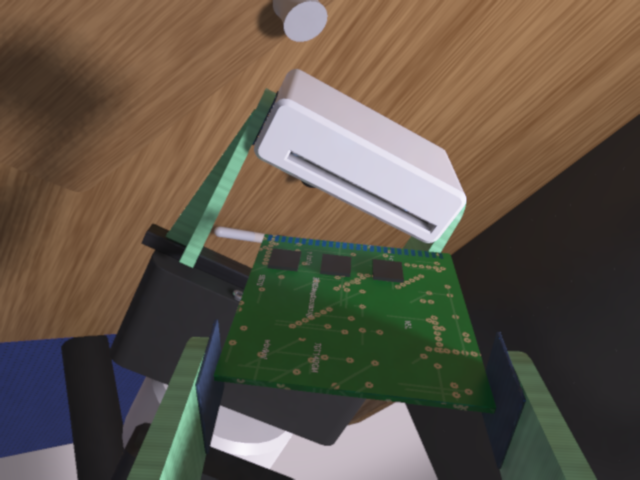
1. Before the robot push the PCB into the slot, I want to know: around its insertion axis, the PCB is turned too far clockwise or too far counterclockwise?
Too far counterclockwise

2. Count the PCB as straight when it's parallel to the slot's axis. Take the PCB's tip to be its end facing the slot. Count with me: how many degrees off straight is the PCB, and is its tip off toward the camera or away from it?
3 degrees, away from the camera.

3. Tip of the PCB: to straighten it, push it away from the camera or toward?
Toward

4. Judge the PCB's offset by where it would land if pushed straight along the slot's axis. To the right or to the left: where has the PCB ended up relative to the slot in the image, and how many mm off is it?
To the left, 2.8 mm

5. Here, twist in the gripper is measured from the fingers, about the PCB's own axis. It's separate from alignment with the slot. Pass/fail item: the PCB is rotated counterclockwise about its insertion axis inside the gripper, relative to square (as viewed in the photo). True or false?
False

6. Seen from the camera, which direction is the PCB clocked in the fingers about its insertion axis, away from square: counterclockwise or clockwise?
clockwise

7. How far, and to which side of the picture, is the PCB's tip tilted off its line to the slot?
2° to the right

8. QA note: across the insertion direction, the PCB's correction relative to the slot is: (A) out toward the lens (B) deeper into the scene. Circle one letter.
A

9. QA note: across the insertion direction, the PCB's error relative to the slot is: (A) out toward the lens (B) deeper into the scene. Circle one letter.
B
